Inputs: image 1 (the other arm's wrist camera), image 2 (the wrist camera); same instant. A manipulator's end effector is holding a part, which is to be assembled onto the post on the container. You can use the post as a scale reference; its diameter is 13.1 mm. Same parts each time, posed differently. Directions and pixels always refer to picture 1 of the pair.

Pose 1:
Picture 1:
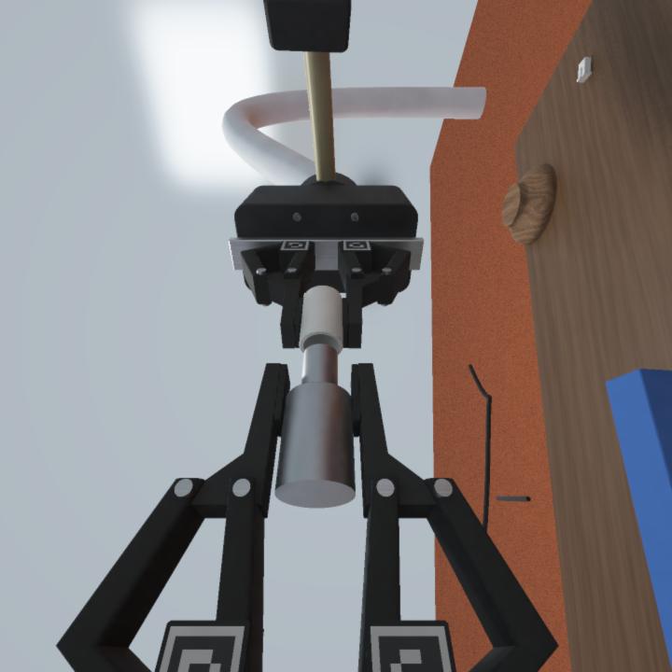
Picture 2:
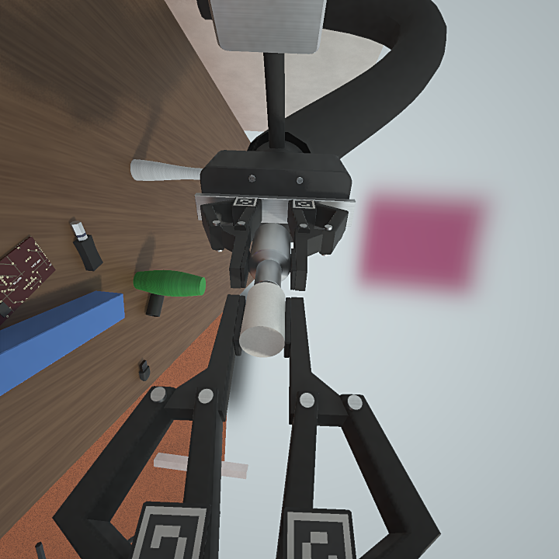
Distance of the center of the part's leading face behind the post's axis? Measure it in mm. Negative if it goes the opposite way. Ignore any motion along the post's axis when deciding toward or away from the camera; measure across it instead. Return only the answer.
0

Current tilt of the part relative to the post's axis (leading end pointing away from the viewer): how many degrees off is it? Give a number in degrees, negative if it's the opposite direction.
0

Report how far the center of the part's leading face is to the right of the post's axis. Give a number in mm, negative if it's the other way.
0
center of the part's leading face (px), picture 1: (321, 346)

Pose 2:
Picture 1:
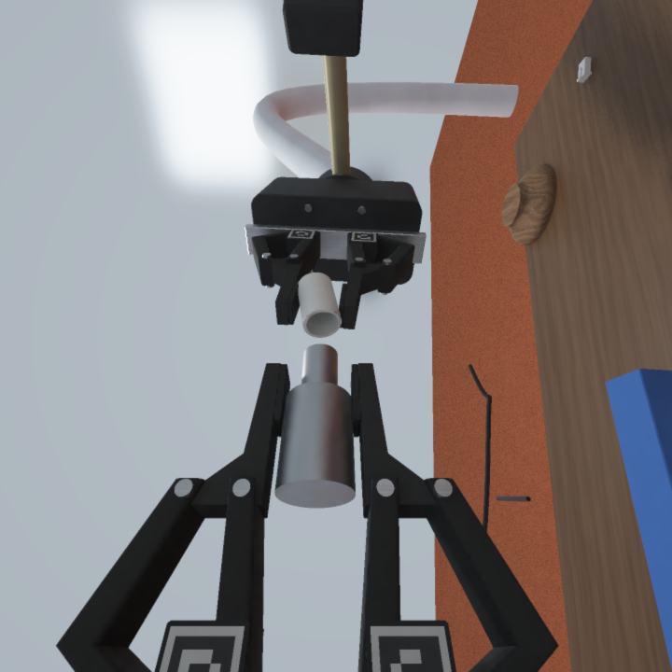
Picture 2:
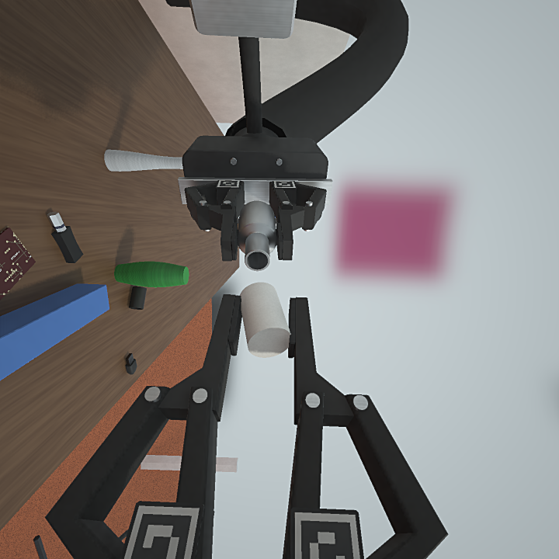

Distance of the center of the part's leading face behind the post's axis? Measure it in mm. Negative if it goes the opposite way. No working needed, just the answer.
5

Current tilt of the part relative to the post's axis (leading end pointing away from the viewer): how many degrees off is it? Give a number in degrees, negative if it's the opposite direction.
-2
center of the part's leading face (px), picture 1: (322, 324)

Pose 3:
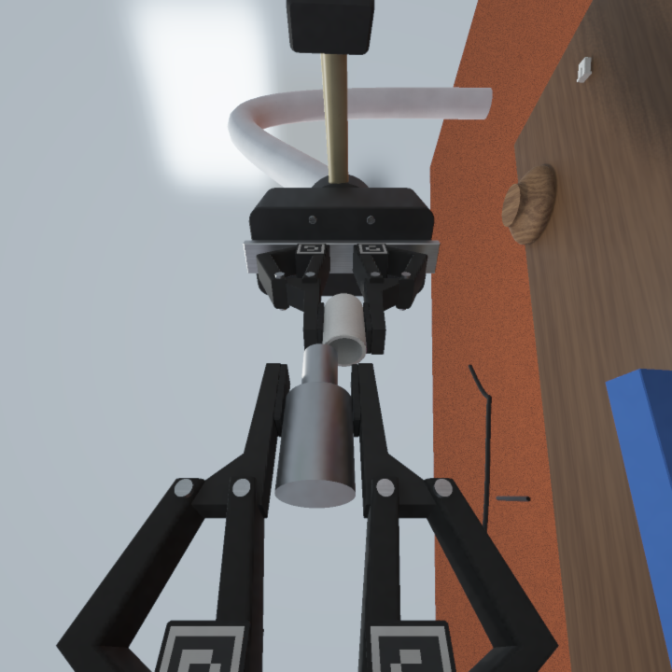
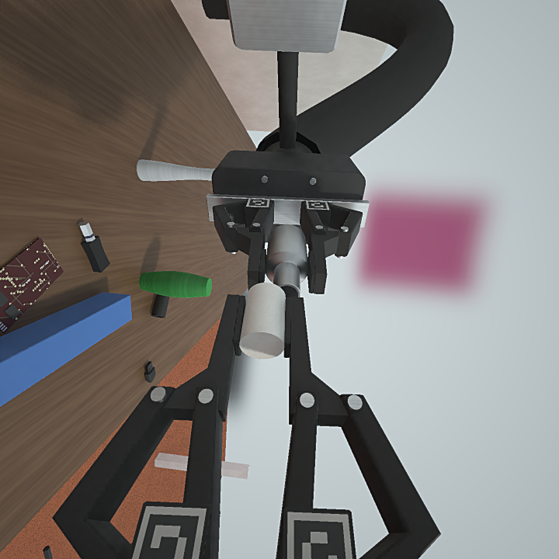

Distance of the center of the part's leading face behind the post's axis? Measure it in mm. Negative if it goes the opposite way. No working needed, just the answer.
0

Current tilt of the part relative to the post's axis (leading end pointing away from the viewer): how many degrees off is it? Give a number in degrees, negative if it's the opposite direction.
-6

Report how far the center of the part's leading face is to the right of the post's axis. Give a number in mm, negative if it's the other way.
9
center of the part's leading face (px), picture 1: (344, 351)

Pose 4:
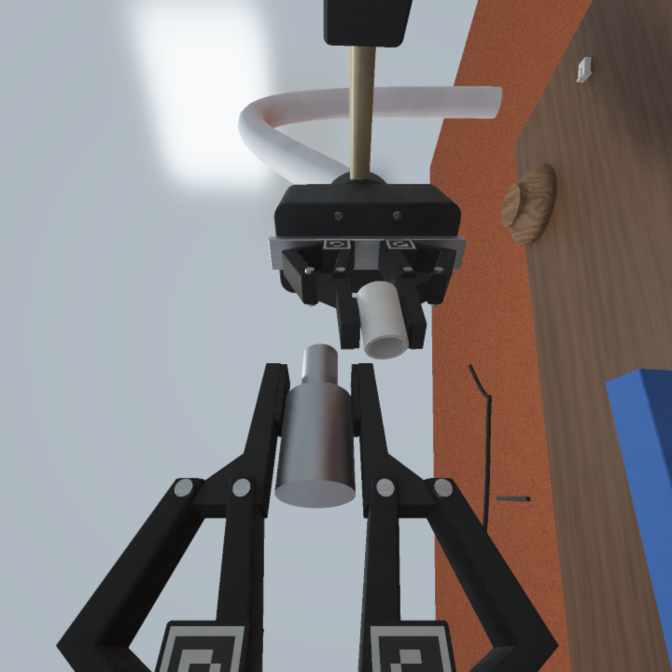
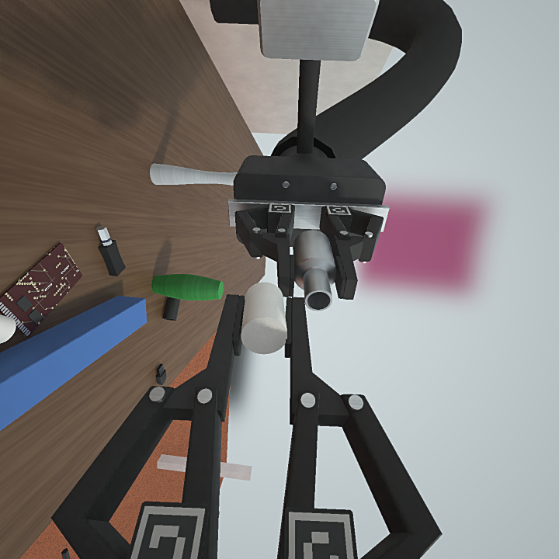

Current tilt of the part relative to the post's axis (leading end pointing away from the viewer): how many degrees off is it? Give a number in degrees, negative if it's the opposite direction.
8

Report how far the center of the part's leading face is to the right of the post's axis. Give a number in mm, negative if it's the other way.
25
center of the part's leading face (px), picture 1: (386, 348)
